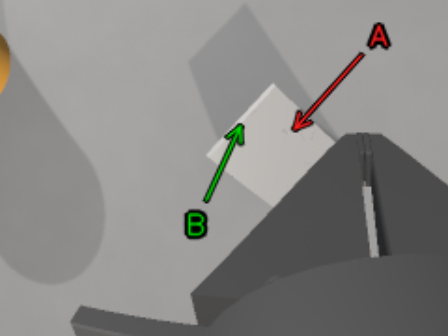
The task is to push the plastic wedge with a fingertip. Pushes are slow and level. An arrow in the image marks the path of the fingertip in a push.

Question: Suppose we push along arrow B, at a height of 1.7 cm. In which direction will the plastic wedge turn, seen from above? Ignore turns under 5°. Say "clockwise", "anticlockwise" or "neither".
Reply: clockwise
